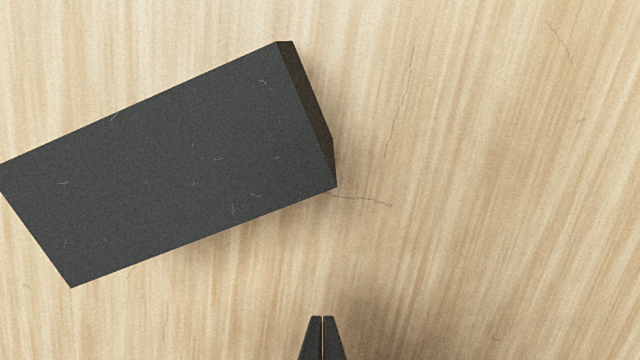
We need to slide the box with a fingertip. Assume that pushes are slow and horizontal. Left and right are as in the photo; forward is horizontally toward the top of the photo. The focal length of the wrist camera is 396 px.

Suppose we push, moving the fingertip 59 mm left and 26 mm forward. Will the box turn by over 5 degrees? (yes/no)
yes

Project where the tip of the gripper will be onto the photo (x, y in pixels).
(87, 235)

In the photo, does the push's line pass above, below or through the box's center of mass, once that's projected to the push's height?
Below it

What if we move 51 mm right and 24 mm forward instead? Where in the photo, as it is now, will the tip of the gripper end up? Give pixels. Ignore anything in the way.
(527, 247)

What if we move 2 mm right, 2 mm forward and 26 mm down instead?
(327, 266)
